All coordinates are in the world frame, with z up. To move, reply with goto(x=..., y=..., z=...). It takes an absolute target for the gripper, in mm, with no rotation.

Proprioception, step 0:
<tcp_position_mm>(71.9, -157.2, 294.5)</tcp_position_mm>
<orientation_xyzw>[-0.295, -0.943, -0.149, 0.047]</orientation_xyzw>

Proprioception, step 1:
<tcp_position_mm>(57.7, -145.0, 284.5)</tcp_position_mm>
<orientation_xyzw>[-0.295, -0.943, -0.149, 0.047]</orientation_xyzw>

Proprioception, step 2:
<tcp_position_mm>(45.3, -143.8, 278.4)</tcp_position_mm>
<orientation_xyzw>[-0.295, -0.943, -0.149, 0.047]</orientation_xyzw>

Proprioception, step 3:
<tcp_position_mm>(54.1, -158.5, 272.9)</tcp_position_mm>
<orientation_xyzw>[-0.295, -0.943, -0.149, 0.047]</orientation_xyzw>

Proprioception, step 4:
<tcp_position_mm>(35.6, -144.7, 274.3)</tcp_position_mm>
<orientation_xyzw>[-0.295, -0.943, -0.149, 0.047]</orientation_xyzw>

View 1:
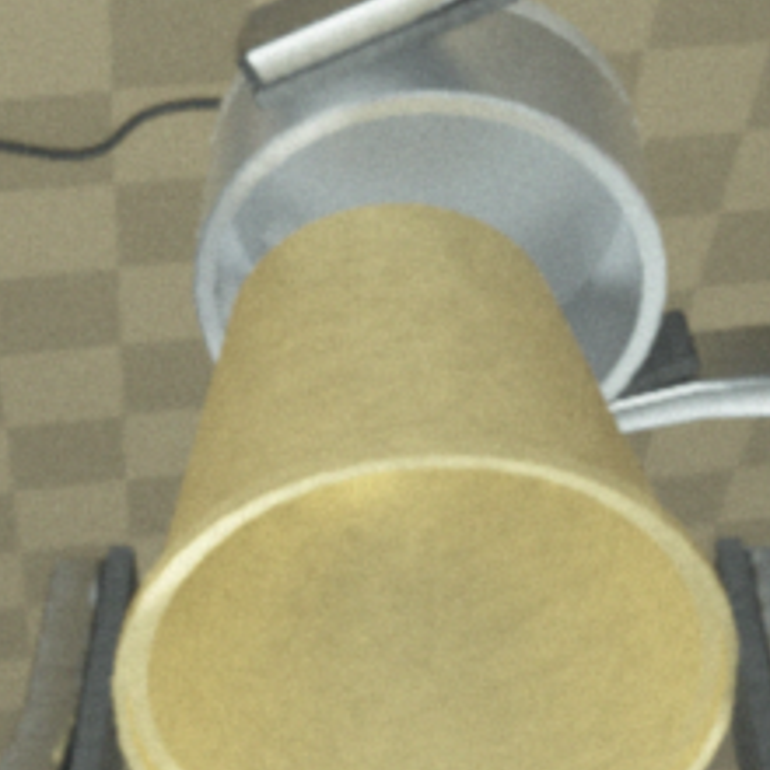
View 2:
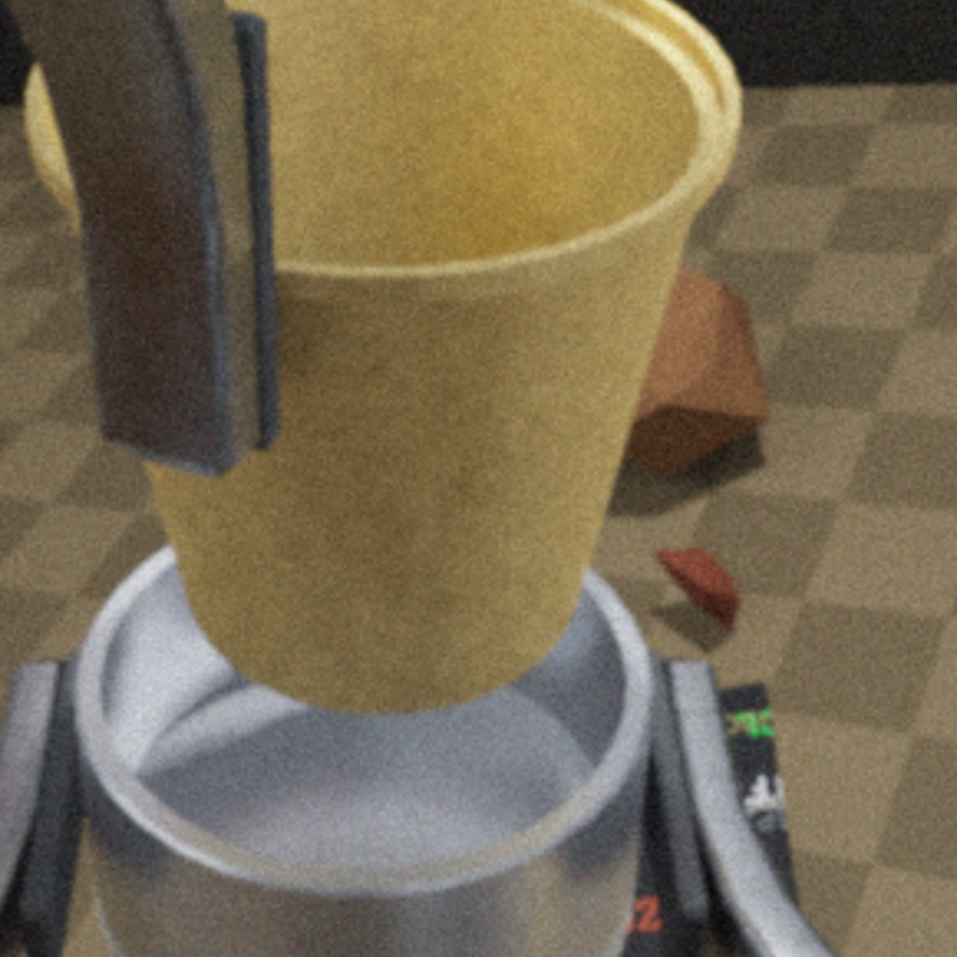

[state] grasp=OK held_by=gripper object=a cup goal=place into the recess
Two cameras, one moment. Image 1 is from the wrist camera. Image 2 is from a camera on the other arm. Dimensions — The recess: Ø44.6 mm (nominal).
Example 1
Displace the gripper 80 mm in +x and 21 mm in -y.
goto(x=115.6, y=-165.7, z=274.3)
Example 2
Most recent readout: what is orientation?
[-0.295, -0.943, -0.149, 0.047]
